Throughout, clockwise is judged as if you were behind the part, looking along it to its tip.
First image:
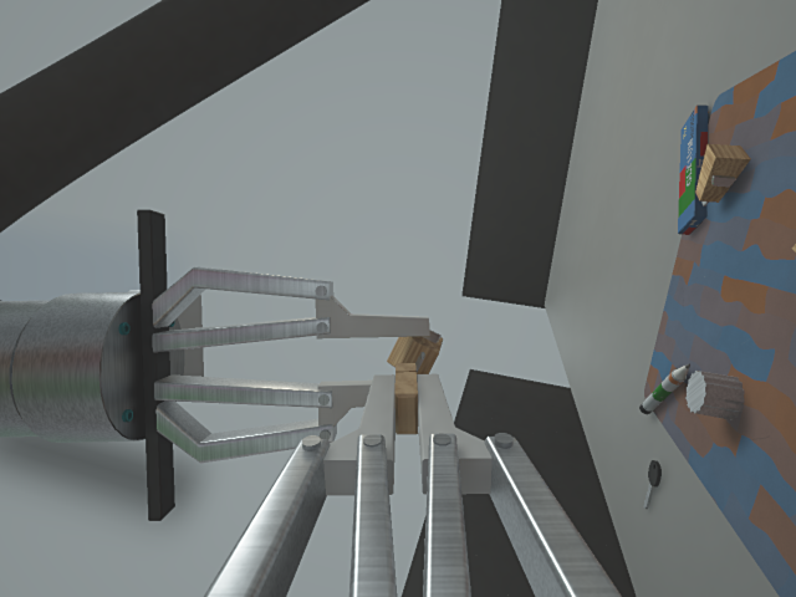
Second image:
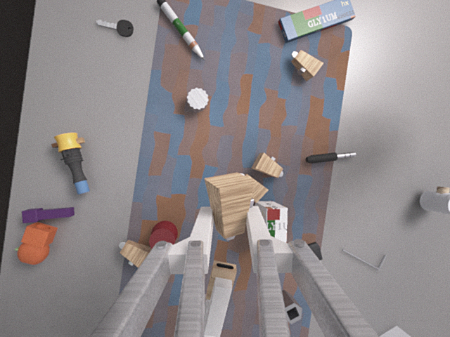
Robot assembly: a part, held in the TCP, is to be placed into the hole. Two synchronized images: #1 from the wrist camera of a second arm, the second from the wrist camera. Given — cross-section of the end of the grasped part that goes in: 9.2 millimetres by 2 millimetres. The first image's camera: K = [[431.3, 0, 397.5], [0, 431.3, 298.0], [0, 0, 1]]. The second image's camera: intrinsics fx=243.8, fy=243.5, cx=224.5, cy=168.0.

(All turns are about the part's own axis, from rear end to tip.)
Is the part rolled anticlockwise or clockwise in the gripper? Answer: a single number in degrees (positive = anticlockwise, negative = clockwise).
28.1
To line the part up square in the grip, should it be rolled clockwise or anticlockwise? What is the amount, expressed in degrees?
28.1° clockwise
